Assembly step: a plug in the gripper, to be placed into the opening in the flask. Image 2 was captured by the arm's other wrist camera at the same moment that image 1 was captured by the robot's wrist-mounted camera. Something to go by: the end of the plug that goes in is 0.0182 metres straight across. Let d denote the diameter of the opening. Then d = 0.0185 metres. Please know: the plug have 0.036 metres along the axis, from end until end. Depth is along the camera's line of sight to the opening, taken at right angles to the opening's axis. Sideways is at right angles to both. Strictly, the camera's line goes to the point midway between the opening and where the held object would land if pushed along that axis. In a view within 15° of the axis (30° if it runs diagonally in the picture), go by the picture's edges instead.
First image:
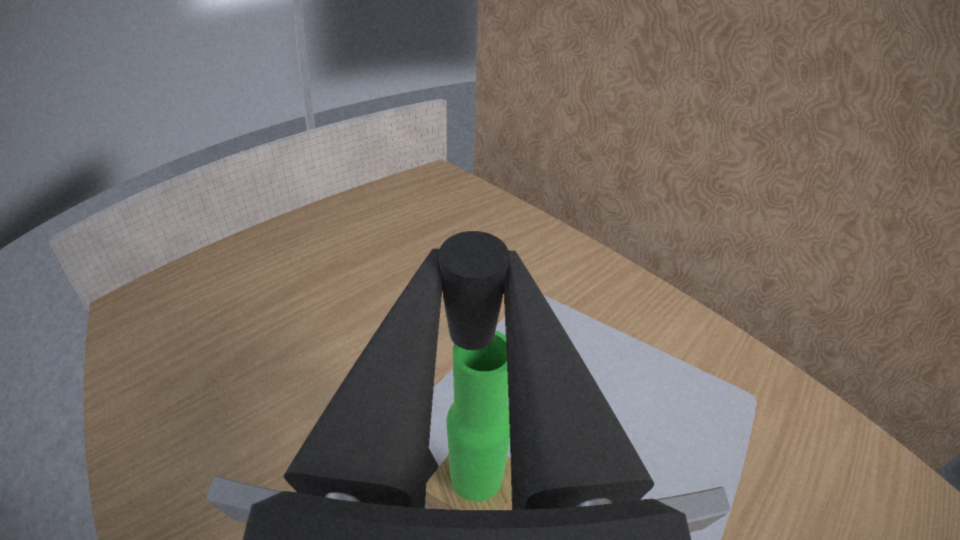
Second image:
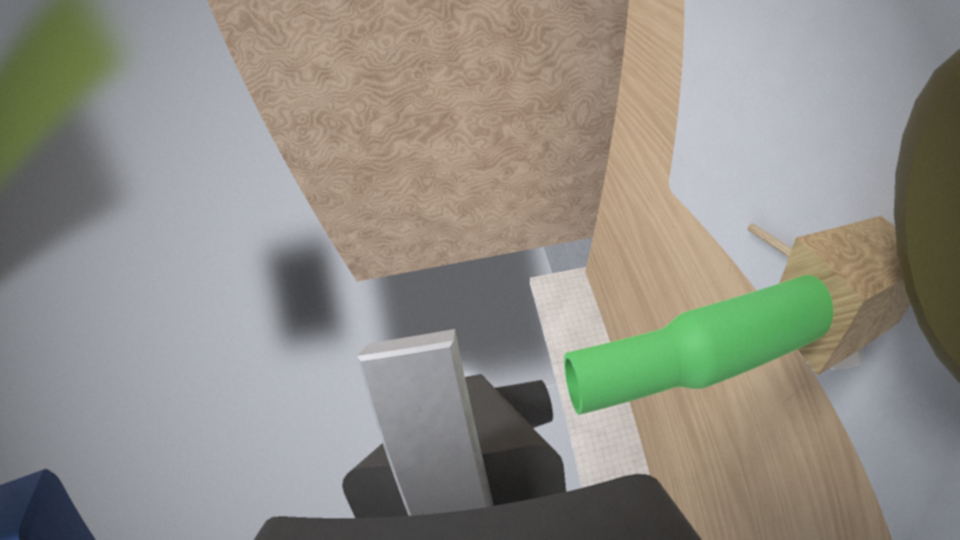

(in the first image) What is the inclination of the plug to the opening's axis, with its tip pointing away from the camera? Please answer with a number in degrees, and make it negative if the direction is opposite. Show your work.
If it were straight, the plug would be seen about 43° from end-on
It's seen about 37° from end-on
Its rear end leans 43 - 37 = 6° toward the camera, so its tip points away from the camera
Answer: 6

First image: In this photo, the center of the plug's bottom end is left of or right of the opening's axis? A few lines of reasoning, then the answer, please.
Tip at [472, 331], opening at [483, 351]
Gap along the axis ≈ 9.9 mm
Pushed straight in, it lands at [471, 350]
Its miss has a component of 12.2 px left
Scale that way ≈ 2.8 px/mm
Offset = 12.2 / 2.8 = 4.4 mm
Answer: left

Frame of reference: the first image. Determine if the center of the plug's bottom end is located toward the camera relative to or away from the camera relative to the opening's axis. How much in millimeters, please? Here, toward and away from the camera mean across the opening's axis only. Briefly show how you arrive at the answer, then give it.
The first image: tip at [472, 331], opening at [483, 351]
The second image: tip at [545, 400], opening at [572, 383]
Let g be the gap along the axis, d the offset away from the first image's camera, and s the offset to the right in the first image
s ≈ -4.4 mm
In the first image it looks 6.4 mm out along the axis: 0.64 g + 0.76 d + 0.02 s = 6.4
In the second image it looks 10.1 mm out along the axis: 0.98 g + 0.17 d - 0.09 s = 10.1
Solving: g = 9.9 mm, d = 0.2 mm
Answer: away, 0.2 mm
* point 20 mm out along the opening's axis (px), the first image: [486, 311]
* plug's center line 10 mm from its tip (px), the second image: [518, 408]
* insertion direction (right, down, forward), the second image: [0.98, -0.18, 0.00]
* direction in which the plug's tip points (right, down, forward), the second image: [0.98, -0.19, 0.11]
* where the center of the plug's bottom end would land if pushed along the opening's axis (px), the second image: [573, 394]

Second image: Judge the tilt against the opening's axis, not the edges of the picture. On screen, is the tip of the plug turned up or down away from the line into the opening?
up

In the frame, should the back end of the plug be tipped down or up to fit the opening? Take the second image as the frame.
up

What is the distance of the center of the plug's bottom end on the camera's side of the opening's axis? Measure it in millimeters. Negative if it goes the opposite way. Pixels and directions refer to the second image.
-2.2
